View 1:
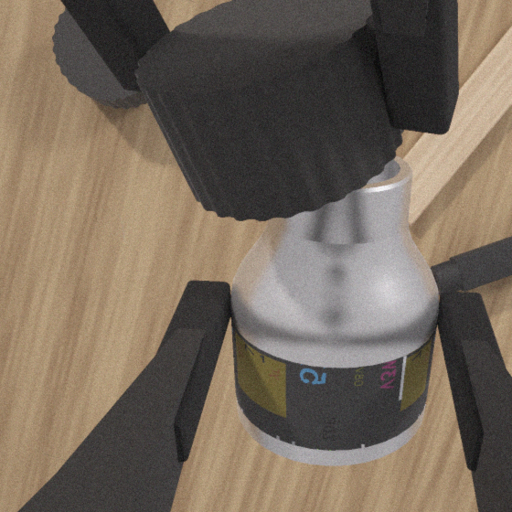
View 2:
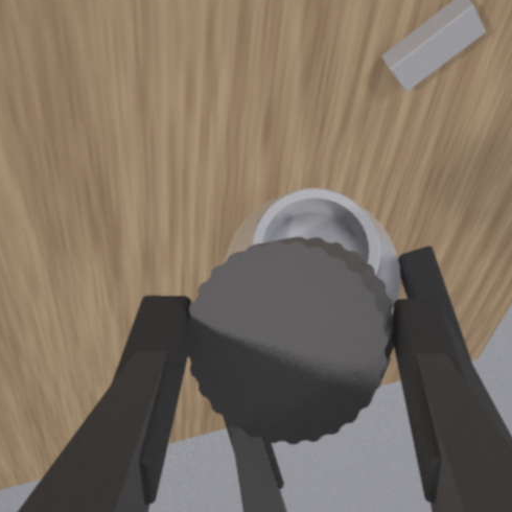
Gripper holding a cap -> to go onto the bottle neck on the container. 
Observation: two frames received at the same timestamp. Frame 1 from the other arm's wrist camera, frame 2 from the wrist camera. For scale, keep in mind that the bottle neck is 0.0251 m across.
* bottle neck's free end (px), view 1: [341, 164]
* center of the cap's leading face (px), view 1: [296, 153]
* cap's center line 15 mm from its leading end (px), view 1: [261, 54]
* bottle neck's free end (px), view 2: [315, 250]
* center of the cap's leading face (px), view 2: [306, 327]
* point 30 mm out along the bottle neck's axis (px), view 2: [321, 200]
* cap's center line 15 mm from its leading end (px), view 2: [288, 341]
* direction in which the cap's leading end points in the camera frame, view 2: [0.14, -0.19, 0.97]
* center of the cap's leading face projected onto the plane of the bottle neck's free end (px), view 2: [305, 332]
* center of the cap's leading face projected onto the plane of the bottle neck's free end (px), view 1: [296, 192]

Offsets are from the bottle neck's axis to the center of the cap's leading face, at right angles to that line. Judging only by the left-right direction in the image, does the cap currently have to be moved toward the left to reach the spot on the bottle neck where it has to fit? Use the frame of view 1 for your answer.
No

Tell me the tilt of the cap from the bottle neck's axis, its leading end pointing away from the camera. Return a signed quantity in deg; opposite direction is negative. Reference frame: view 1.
13

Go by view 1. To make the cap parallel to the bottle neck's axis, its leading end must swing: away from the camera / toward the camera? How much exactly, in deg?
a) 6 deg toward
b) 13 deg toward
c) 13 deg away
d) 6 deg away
b

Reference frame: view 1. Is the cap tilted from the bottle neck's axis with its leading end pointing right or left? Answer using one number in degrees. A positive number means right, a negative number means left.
17

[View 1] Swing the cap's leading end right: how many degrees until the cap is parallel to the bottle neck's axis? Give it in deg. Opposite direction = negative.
-17

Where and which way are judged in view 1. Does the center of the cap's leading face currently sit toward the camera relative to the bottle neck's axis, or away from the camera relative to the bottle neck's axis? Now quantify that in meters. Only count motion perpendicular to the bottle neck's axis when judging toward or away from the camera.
toward, 0.0143 m

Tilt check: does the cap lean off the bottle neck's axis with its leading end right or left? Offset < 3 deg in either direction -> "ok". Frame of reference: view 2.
right
